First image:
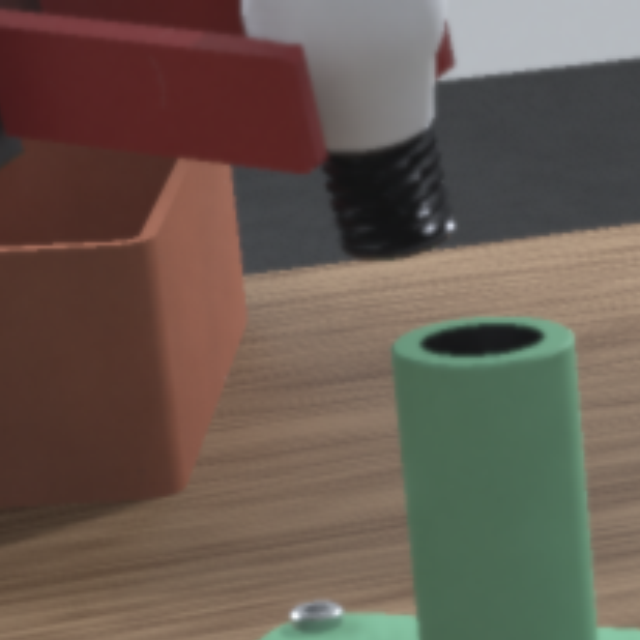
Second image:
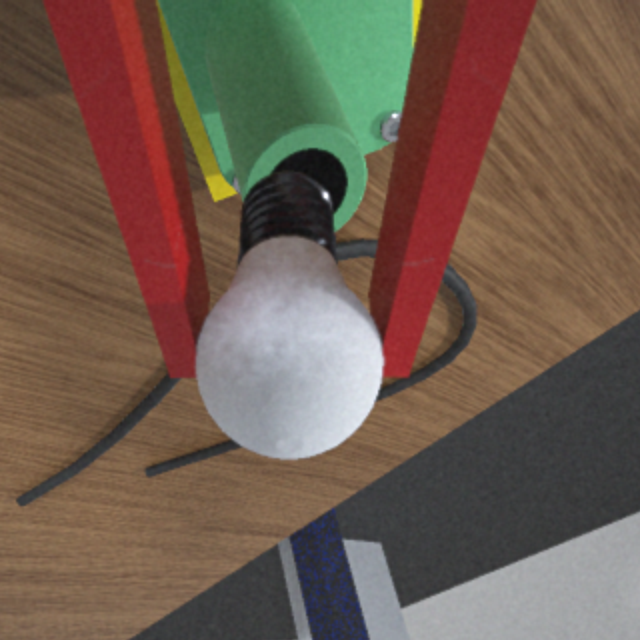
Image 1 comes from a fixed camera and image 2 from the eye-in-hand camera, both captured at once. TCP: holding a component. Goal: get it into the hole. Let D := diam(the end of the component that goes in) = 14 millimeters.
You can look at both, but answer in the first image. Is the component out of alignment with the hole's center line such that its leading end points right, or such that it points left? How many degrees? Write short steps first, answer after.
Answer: Leading end at [398, 237]
20 mm back along its center line: [361, 77]
If it were straight, that would be at [382, 67]
The difference has a component of 21.3 px left
At about 8.83 px/mm, that's 21.3 / 8.83 = 2.4 mm
Its back end leans asin(2.4 / 20) = 7° that way, so its leading end points right
So: Right, 7 degrees
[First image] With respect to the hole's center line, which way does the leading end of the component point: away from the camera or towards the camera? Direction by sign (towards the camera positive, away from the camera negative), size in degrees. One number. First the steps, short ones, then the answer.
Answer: If it were straight, the component would be seen about 76° from end-on
It's seen about 68° from end-on
Its back end leans 76 - 68 = 8° towards the camera, so its leading end points away from the camera
So: -8
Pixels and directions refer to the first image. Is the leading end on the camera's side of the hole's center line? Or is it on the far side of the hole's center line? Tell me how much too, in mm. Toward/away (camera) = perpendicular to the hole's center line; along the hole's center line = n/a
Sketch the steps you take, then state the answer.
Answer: The first image: leading end at [398, 237], hole at [482, 339]
The second image: leading end at [286, 213], hole at [305, 192]
Let g be the gap along the axis, d the offset away from the first image's camera, and s the offset to the right in the first image
s ≈ -8.7 mm
In the first image it looks 12.5 mm out along the axis: 0.96 g + 0.26 d = 12.5
In the second image it looks -3.6 mm across the axis (right is positive): 0.95 d + 0.3 s = -3.6
Solving: g = 13.3 mm, d = -1.0 mm
So: Camera's side, 1.0 mm
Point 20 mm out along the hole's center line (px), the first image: [467, 173]
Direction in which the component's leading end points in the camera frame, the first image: [0.13, 0.83, 0.54]
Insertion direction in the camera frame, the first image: [0.03, 0.92, 0.39]
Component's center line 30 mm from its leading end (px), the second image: [289, 374]
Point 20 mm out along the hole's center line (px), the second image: [334, 273]
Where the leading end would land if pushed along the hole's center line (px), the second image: [269, 160]
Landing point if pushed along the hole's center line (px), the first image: [408, 347]
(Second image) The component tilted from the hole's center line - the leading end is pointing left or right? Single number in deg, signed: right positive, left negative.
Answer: 11
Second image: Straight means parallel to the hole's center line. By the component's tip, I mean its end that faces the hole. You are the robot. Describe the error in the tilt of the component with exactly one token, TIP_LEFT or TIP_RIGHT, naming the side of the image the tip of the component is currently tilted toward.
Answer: TIP_RIGHT
